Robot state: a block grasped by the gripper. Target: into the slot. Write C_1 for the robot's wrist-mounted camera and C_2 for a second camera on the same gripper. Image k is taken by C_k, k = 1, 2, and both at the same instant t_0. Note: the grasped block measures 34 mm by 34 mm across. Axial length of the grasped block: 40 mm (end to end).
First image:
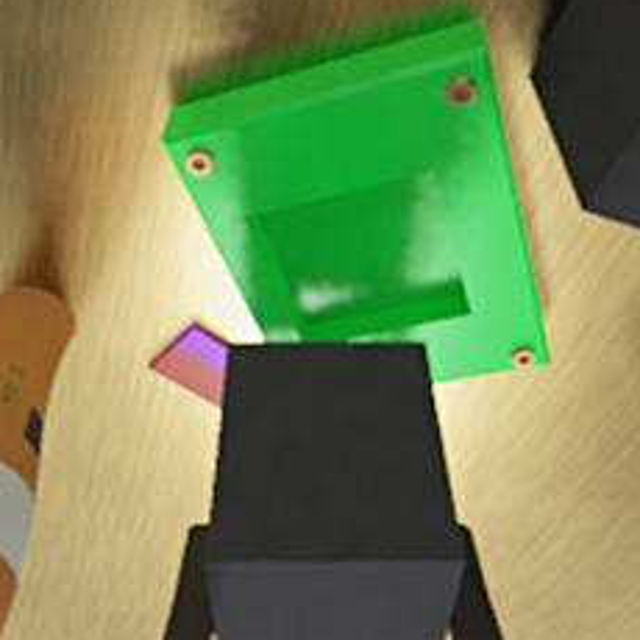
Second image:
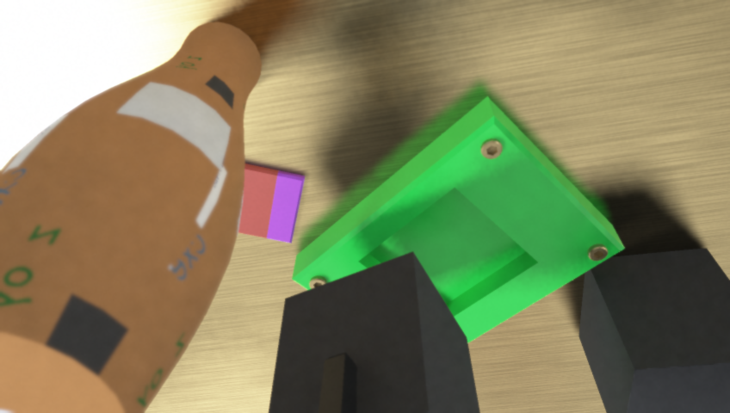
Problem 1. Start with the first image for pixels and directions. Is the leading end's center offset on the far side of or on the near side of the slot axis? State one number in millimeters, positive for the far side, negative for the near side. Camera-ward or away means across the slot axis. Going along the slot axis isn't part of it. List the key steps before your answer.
The first image: leading end at (325, 406), slot at (362, 268)
The second image: leading end at (378, 318), slot at (447, 261)
Let g be the gap along the axis, d the offset away from the first image's camera, and s the offset to the right in the first image
s ≈ -6.6 mm
In the first image it looks 25.4 mm out along the axis: 0.64 g + 0.77 d + 0.03 s = 25.4
In the second image it looks -18.9 mm across the axis (right is positive): -0.95 d + 0.3 s = -18.9
Solving: g = 18.6 mm, d = 17.8 mm
So: 17.8

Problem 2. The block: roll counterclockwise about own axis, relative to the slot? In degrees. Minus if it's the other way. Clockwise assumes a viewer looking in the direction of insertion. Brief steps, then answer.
Across its leading end, its midline runs from (232, 406) to (417, 406)
Matched to the slot, that would run from (239, 425) to (415, 386)
So it's rolled about 19° clockwise
So: -19

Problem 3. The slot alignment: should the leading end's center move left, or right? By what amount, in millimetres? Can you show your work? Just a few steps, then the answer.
Leading end at (325, 406), slot at (362, 268)
Gap along the axis ≈ 18.7 mm
Pushed straight in, it lands at (327, 335)
Its miss has a component of 33.8 px left
Scale that way ≈ 5.11 px/mm
Offset = 33.8 / 5.11 = 6.6 mm
So: 6.6 mm right

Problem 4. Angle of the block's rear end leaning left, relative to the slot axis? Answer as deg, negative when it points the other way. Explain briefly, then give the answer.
Leading end at (325, 406)
30 mm back along its center line: (329, 557)
If it were straight, that would be at (319, 557)
The difference has a component of 10.0 px right
At about 6.49 px/mm, that's 10.0 / 6.49 = 1.5 mm
Its rear end leans asin(1.5 / 30) = 3° that way, so its leading end points left
So: -3

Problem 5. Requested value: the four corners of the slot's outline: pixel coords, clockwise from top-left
(243, 217), (432, 170), (472, 314), (304, 349)

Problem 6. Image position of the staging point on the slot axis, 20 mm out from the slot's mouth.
(363, 343)

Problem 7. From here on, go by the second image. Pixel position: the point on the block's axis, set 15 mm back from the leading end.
(380, 368)

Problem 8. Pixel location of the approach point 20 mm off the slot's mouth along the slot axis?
(455, 315)

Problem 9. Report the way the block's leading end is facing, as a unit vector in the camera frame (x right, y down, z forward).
[0.00, -0.62, 0.79]

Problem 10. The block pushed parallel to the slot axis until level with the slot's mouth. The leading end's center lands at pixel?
(379, 268)
